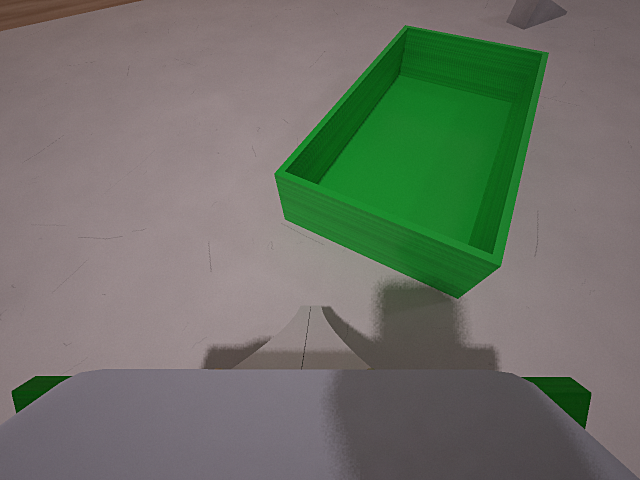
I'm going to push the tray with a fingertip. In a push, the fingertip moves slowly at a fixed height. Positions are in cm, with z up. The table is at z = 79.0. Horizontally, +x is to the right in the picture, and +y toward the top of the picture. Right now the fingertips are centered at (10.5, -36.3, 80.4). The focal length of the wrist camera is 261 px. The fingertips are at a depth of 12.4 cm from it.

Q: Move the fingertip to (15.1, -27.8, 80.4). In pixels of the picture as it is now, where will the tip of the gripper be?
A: (384, 179)

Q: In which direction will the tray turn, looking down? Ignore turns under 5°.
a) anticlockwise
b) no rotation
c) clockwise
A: b
